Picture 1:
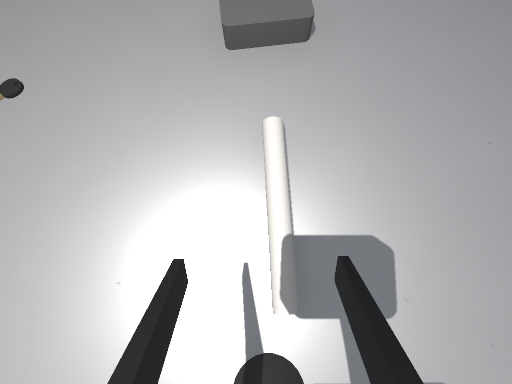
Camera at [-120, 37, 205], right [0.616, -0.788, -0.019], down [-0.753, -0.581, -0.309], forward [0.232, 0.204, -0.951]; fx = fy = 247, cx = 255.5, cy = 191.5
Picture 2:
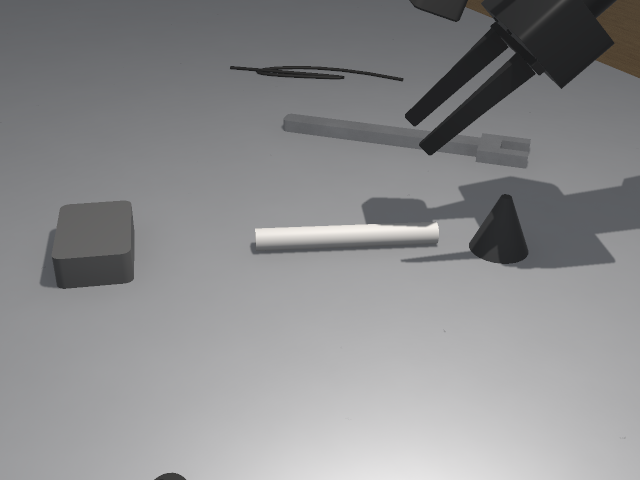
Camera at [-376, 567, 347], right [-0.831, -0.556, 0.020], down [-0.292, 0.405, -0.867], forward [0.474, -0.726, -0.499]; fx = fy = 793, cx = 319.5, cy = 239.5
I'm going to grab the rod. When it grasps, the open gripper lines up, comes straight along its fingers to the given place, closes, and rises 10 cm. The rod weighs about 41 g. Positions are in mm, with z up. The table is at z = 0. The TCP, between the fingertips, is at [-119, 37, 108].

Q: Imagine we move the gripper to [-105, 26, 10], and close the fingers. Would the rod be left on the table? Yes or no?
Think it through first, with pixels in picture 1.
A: Open fingertips: [247, 266] and [321, 264]
Their height above the table: 10 mm
Way in: clear.
The fingers overlap it by 19 mm from their tips.
Width at the pads: 18 mm
Once gripped, the pads press on it head-on.
Weight: about 41 g
Center of mass: [278, 206]
The pads can hold that.
Answer: No

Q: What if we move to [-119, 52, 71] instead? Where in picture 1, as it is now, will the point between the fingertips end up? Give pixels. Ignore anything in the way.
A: [238, 251]

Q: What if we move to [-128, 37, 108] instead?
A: [246, 288]
